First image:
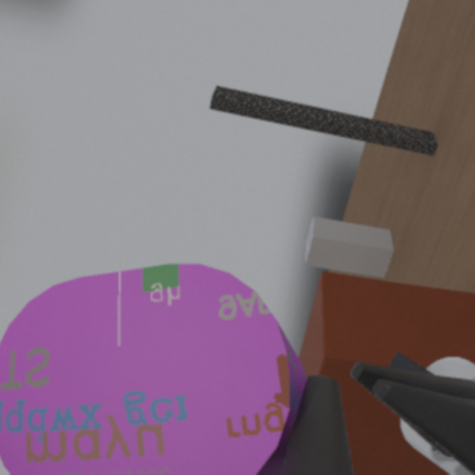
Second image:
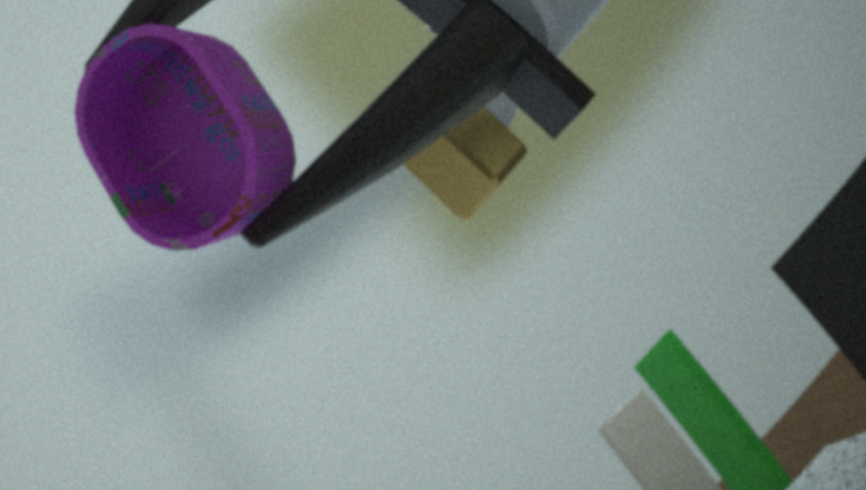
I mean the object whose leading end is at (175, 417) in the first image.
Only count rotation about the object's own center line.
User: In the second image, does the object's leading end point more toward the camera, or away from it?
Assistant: Toward
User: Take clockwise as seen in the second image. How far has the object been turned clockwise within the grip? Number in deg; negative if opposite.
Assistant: +13
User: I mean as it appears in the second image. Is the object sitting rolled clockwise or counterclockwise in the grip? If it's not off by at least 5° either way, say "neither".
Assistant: Clockwise
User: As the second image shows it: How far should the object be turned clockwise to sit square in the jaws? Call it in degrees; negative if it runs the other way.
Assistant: -13
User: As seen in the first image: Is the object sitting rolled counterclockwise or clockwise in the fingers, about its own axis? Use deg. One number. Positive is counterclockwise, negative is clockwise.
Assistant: +13
